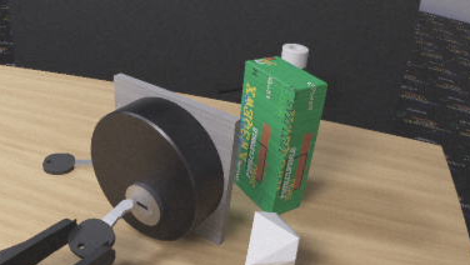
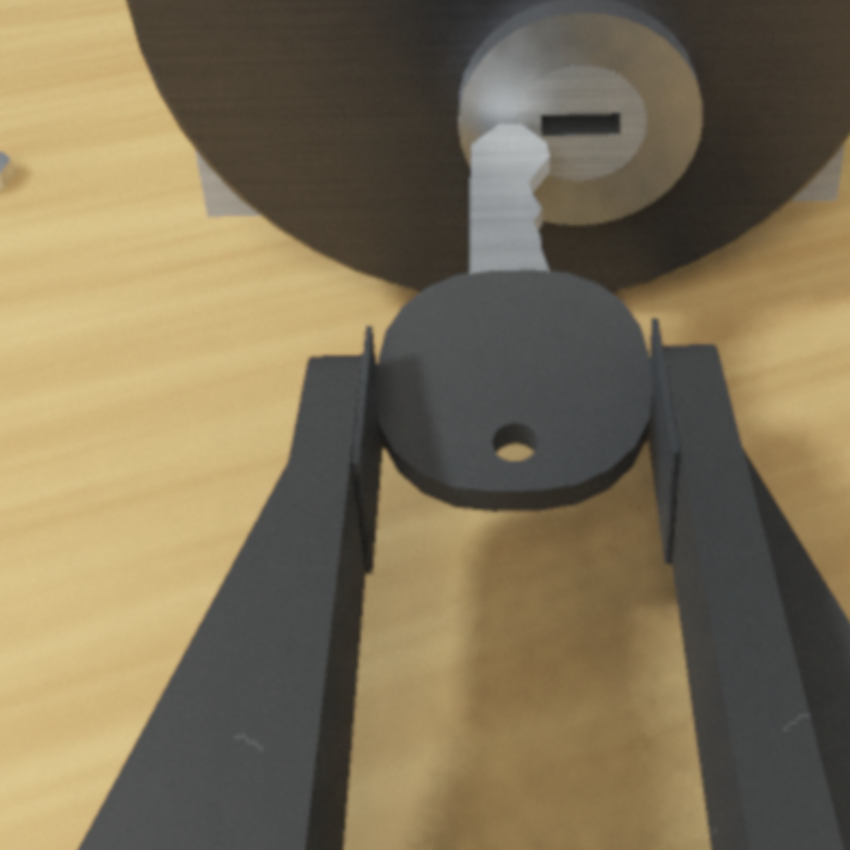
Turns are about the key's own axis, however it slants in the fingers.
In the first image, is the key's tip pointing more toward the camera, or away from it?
Away
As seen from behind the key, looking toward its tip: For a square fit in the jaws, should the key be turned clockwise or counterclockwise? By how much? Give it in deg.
0°
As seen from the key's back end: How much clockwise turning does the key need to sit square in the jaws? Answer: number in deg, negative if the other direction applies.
0
